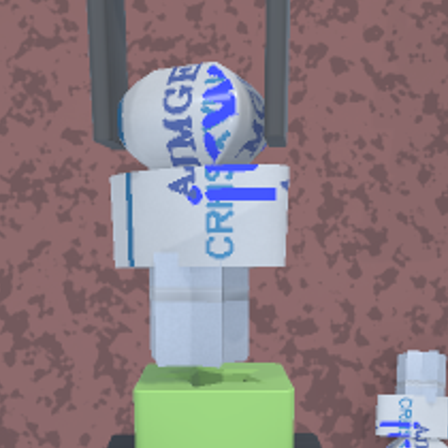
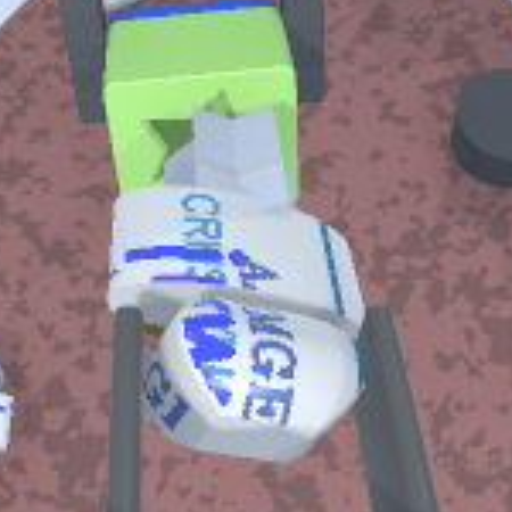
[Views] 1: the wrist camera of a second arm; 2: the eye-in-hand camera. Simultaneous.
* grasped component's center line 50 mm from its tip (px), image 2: (248, 361)
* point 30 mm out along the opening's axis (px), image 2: (214, 257)
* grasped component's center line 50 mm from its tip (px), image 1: (194, 140)
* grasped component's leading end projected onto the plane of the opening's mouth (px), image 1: (196, 378)
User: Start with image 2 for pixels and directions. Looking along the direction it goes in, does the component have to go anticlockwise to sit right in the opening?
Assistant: Yes
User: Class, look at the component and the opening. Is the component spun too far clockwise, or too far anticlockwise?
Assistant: clockwise
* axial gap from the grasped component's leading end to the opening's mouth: 4 mm
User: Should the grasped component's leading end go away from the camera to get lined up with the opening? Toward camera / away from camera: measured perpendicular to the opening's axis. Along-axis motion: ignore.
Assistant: yes
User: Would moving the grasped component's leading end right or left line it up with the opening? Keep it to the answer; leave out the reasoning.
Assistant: left
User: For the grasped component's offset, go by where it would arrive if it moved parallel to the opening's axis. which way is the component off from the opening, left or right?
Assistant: right
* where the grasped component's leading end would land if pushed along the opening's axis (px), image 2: (226, 133)
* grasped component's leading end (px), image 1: (196, 361)
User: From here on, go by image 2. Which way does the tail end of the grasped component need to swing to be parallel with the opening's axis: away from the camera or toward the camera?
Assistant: toward
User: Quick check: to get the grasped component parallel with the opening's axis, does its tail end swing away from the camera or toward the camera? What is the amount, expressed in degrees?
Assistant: toward, 3 degrees
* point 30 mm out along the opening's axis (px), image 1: (213, 250)
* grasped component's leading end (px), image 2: (227, 146)
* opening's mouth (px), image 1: (214, 375)
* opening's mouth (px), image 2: (205, 149)
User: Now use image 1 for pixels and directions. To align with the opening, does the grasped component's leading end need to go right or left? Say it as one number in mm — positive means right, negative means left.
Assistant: 4
